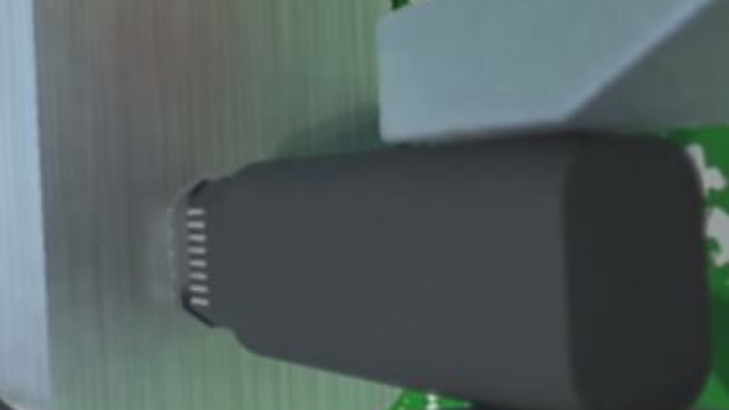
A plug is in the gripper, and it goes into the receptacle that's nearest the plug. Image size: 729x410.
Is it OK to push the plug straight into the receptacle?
Yes. It's lined up and straight, so slide it straight in.
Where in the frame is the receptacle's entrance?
(213, 253)
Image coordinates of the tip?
(220, 254)
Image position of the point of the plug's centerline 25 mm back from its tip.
(361, 262)
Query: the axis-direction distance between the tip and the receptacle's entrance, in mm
1.8 mm
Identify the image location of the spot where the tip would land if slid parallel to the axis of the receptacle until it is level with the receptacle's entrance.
(212, 253)
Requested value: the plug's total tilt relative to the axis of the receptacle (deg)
0 deg
